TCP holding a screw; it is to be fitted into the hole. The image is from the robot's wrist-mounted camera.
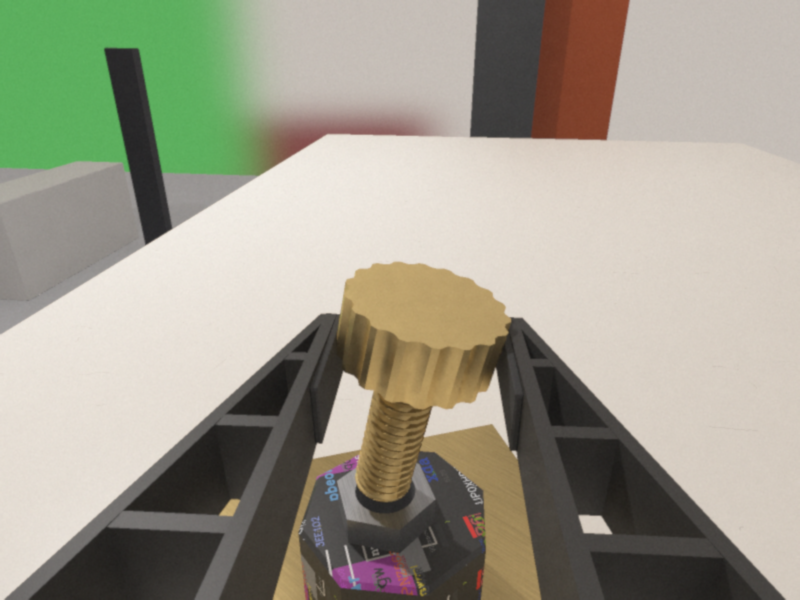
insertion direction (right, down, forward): [0.00, 0.90, 0.43]
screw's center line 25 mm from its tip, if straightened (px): (381, 422)
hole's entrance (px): (385, 489)
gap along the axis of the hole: 6 mm
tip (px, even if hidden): (382, 480)
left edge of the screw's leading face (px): (356, 477)
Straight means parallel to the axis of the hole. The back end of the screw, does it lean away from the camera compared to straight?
No
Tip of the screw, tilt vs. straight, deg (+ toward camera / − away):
-4.1°
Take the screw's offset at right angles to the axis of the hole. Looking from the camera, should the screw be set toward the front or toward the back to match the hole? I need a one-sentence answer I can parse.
It should be set toward the back.
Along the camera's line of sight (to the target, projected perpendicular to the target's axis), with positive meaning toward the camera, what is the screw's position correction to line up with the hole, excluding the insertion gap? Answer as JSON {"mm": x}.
{"mm": -1}
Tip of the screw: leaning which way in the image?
Left
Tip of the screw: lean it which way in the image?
Right
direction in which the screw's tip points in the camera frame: [-0.19, 0.86, 0.48]
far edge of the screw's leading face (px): (382, 460)
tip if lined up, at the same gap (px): (385, 477)
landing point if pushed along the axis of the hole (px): (382, 492)
